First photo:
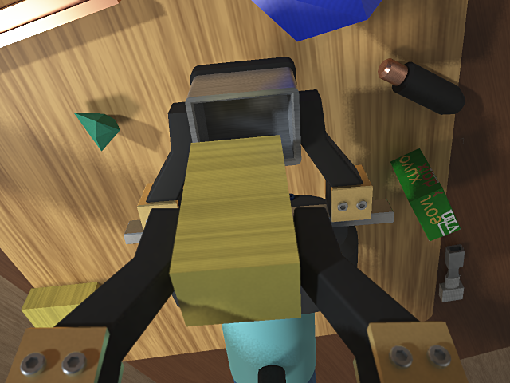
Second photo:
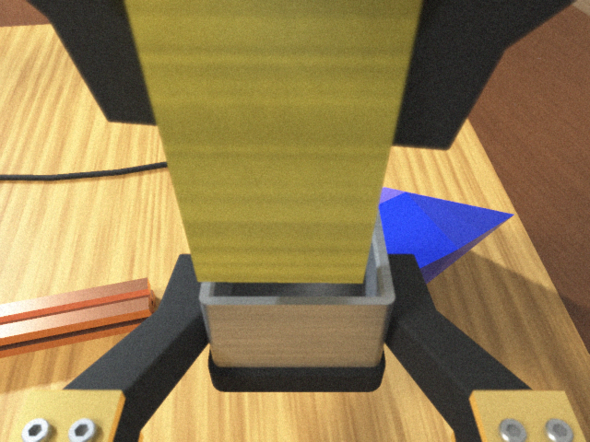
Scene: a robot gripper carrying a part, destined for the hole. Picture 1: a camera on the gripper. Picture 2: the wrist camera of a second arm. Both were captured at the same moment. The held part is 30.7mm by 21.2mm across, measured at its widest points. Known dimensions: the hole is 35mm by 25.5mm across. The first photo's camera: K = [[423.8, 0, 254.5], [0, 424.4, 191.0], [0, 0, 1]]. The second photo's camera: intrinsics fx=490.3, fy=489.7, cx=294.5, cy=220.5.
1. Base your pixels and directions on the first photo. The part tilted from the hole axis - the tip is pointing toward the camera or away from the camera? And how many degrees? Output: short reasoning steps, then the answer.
If it were straight, the part would be seen about 29° from end-on
It's seen about 34° from end-on
Its back end leans 34 - 29 = 5° away from the camera, so its tip points toward the camera
Final answer: Toward, 5 degrees

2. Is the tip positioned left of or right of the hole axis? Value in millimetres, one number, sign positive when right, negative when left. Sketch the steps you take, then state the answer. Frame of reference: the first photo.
Tip at (238, 164), hole at (245, 132)
Gap along the axis ≈ 11.0 mm
Pushed straight in, it lands at (239, 150)
Its miss has a component of 5.7 px left
Scale that way ≈ 2.67 px/mm
Offset = 5.7 / 2.67 = 2.1 mm
Final answer: -2.1

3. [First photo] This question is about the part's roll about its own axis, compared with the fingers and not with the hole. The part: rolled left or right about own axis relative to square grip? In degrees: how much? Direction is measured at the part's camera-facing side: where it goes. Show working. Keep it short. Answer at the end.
Across its tip, its midline runs from (196, 168) to (281, 160)
Square in the fingers, that would run from (195, 164) to (281, 164)
So it's rolled about 6° left
Final answer: Left, 6 degrees

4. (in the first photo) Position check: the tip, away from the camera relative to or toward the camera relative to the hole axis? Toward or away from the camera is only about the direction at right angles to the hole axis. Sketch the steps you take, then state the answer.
The first photo: tip at (238, 164), hole at (245, 132)
The second photo: tip at (281, 237), hole at (296, 248)
Let g be the gap along the axis, d the offset away from the first photo's camera, and s the offset to the right in the first photo
s ≈ -2.2 mm
In the first photo it looks 11.3 mm out along the axis: 0.41 g + 0.91 d + 0.01 s = 11.3
In the second photo it looks 2.2 mm out along the axis: 0.68 g - 0.73 d - 0.09 s = 2.2
Solving: g = 11.0 mm, d = 7.5 mm
Final answer: Away

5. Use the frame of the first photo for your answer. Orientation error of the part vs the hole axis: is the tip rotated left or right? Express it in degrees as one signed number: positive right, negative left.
-1

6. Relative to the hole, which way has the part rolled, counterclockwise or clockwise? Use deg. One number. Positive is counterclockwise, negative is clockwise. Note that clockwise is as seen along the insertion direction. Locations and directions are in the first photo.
0
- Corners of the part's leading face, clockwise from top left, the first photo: (191, 143), (280, 134), (283, 184), (201, 191)
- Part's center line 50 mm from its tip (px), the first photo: (239, 271)
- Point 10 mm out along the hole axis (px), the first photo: (245, 144)
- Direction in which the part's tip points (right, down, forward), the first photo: [-0.03, -0.62, 0.79]
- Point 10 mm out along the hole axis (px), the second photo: (297, 216)
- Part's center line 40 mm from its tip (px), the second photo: (278, 58)
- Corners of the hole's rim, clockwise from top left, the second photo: (225, 210), (368, 210), (381, 294), (212, 294)
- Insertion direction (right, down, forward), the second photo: [0.00, 0.72, 0.70]
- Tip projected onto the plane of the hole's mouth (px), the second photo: (282, 273)
